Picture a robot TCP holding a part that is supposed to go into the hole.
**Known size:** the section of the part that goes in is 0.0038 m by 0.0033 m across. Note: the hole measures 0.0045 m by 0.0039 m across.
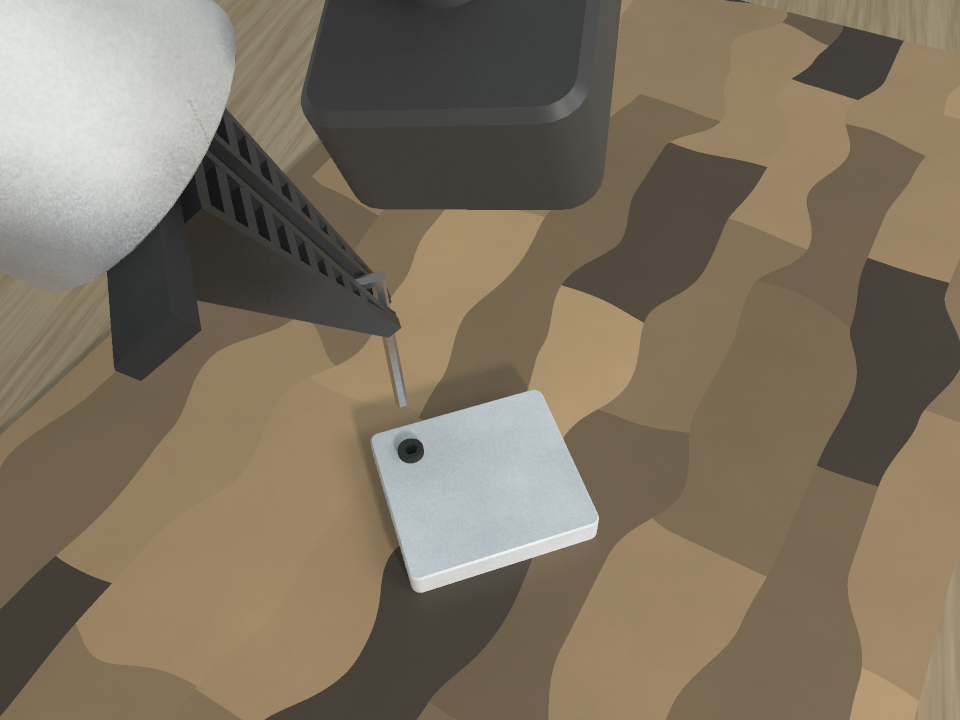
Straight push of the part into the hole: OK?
Yes. It's lined up and straight, so slide it straight in.
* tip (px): (401, 402)
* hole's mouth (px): (410, 448)
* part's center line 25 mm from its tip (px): (391, 350)
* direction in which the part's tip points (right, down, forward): [0.04, 0.63, 0.78]
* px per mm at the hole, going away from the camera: 2.5
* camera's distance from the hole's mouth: 28.6 cm
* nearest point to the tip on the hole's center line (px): (402, 402)
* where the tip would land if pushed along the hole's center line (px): (409, 448)
